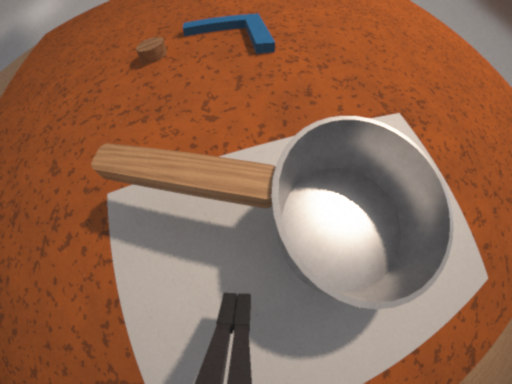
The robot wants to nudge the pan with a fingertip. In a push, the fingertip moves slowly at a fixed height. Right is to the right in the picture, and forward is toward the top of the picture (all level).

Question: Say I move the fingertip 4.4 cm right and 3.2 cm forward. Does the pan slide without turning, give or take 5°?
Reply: Yes.
